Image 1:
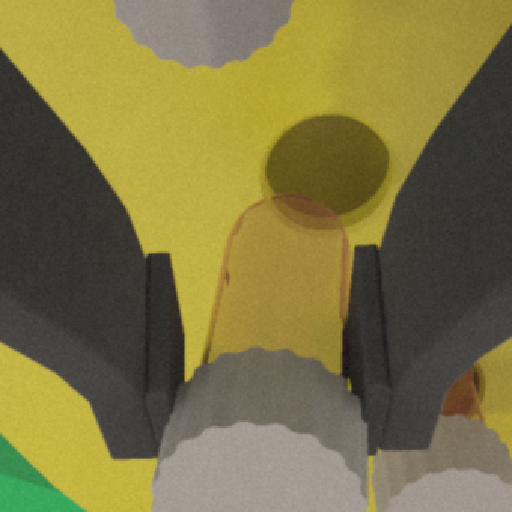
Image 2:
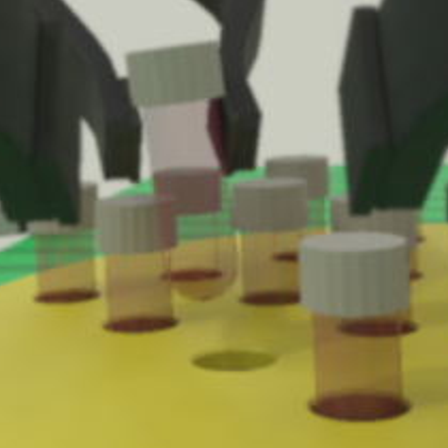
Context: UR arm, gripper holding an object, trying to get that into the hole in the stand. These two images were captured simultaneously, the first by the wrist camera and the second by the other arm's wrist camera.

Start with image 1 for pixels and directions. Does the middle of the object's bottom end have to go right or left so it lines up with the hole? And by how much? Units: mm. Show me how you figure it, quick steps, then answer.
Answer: Tip at (291, 227), hole at (328, 176)
Gap along the axis ≈ 13.7 mm
Pushed straight in, it lands at (287, 182)
Its miss has a component of 41.6 px left
Scale that way ≈ 7.04 px/mm
Offset = 41.6 / 7.04 = 5.9 mm
Answer: Right, 5.9 mm
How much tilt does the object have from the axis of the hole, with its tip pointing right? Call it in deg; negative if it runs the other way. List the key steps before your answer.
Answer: Tip at (291, 227)
50 mm back along its center line: (262, 470)
If it were straight, that would be at (312, 472)
The difference has a component of 48.9 px left
At about 10.37 px/mm, that's 48.9 / 10.37 = 4.7 mm
Its tail end leans asin(4.7 / 50) = 5° that way, so its tip points right
Answer: 5
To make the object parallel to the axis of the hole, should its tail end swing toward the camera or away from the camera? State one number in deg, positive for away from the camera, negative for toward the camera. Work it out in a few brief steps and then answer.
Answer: Tip at (291, 227)
50 mm back along its center line: (262, 470)
If it were straight, that would be at (312, 472)
The difference has a component of 5.9 px toward the camera
At about 8.04 px/mm, that's 5.9 / 8.04 = 0.7 mm
Its tail end leans asin(0.7 / 50) = 1° that way, so its tip points away from the camera
Answer: 1
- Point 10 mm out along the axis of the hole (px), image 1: (333, 209)
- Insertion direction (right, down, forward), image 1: [0.01, -0.53, 0.85]
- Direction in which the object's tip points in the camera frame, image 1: [0.10, -0.52, 0.85]
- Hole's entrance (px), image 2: (234, 358)
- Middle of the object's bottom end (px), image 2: (206, 299)
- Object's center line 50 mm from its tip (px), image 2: (174, 71)
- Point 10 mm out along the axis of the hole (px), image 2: (232, 313)
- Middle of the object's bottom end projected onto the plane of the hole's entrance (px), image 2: (209, 361)
